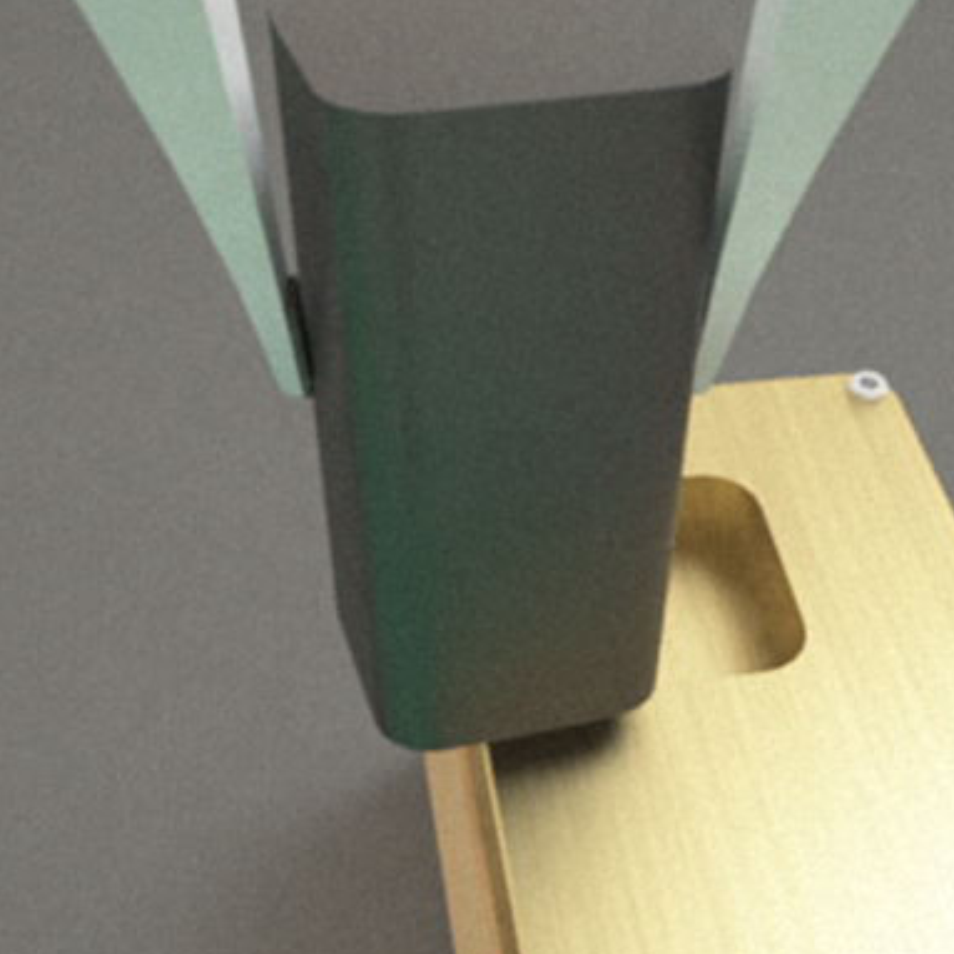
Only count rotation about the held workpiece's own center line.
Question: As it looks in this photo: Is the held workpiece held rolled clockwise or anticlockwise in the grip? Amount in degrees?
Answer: Anticlockwise, 17 deg
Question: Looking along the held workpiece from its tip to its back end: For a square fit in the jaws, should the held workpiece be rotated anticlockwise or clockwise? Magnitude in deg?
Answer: Anticlockwise, 17 deg
